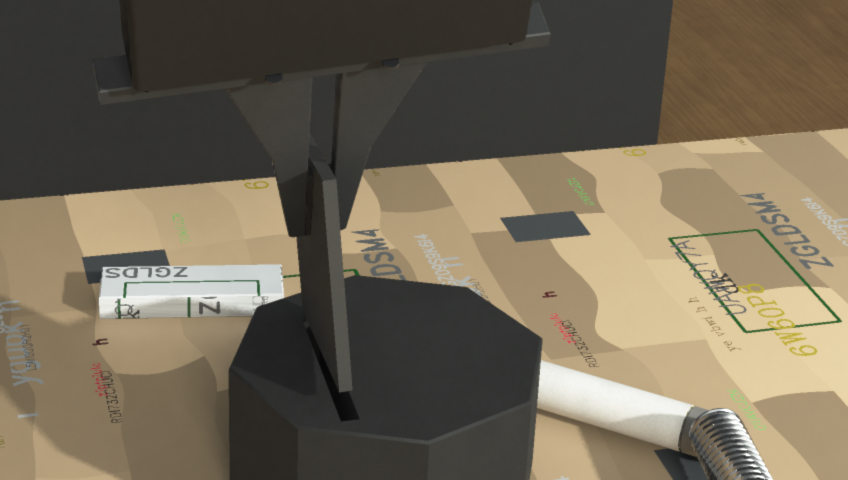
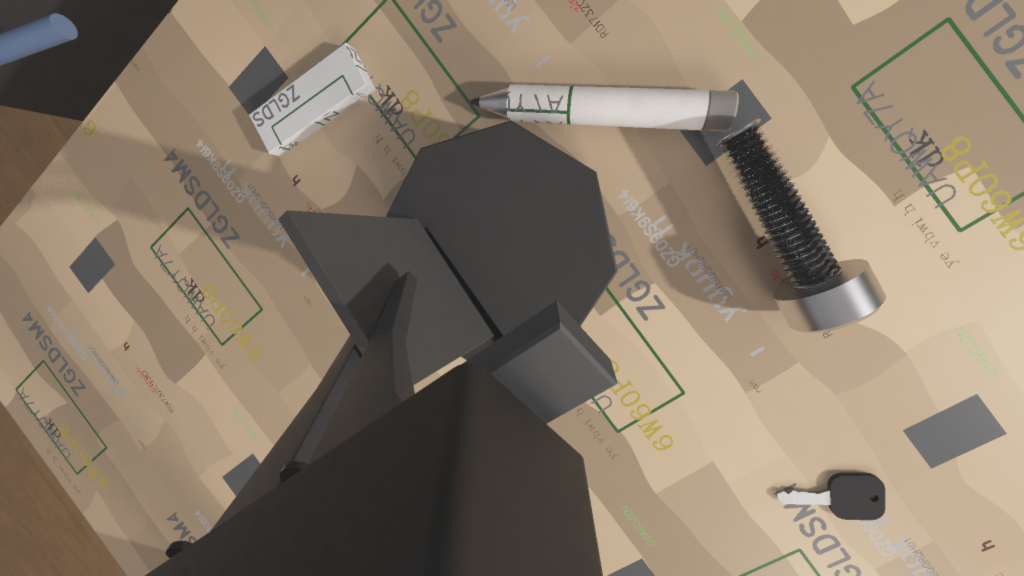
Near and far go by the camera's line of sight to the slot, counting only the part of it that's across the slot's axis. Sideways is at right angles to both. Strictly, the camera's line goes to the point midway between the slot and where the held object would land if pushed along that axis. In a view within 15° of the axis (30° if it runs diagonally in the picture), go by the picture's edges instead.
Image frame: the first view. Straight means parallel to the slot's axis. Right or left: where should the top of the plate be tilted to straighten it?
right
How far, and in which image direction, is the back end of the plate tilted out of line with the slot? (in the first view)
5° to the left
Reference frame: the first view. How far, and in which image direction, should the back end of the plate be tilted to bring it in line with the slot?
5° to the right
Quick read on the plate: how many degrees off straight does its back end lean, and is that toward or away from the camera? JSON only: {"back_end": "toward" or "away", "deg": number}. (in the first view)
{"back_end": "away", "deg": 4}
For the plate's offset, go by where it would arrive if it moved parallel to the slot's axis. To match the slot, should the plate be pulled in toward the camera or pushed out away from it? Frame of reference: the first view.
Pulled in
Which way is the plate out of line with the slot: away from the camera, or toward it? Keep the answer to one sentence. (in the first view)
It is out of line away from the camera.
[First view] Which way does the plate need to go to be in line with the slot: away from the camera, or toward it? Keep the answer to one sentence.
It needs to go toward the camera.
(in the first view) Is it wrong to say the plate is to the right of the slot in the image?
Yes
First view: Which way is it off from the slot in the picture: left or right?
Left
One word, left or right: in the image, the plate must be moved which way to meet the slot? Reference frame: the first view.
right
